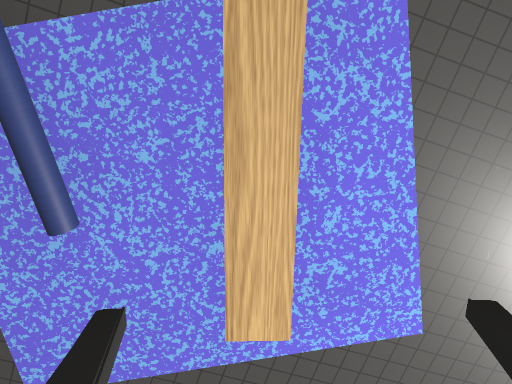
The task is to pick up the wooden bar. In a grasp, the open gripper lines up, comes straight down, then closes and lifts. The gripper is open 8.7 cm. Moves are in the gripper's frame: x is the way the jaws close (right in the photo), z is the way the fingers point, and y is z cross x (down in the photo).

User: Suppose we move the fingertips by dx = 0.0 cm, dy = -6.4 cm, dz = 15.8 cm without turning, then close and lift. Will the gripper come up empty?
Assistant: No

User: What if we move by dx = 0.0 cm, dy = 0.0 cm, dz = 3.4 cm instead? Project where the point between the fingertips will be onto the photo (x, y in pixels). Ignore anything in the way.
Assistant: [285, 249]

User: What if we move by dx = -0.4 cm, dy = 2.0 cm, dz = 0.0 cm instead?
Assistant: [279, 376]

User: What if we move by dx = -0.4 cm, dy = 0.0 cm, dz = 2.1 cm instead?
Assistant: [275, 270]

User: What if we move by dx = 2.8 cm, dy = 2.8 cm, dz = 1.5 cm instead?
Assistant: [382, 357]

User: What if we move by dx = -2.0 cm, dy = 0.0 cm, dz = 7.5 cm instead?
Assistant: [223, 201]

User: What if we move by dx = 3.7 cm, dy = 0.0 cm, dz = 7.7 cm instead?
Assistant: [367, 198]
